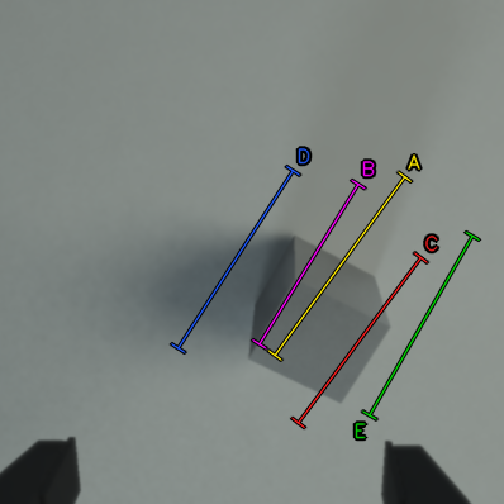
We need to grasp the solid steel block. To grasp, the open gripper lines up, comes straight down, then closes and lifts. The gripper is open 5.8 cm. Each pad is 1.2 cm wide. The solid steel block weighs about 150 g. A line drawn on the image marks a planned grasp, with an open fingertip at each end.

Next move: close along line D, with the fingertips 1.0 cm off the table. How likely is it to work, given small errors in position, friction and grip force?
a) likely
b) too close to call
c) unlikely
c
